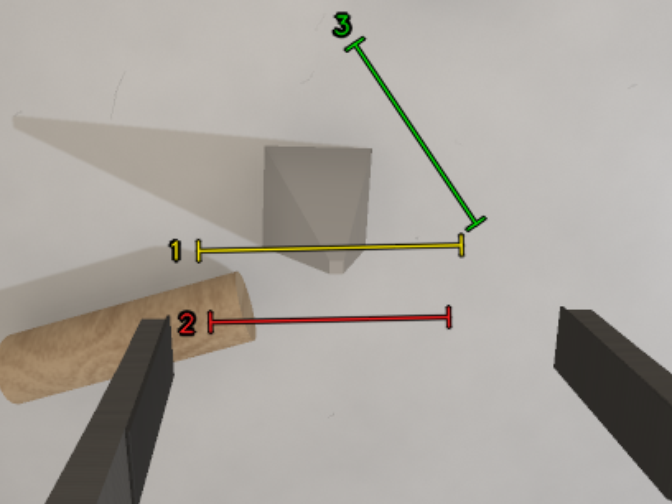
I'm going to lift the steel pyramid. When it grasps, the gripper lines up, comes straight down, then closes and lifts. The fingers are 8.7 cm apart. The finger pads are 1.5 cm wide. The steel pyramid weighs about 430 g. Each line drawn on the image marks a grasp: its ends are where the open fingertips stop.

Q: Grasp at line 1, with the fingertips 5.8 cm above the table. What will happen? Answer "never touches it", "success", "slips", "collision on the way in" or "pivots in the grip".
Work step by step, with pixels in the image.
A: Open fingertips: (198, 251) and (461, 245)
Way in: clear.
The fingers overlap it by 1.4 cm from their tips.
Width at the pads: 1.2 cm
Once gripped, the pads press on it about 15° from head-on.
Weight: about 430 g
Center of mass: (320, 213), 0.0 cm horizontally from the middle of where it's gripped
The pads can hold that.
Answer: success
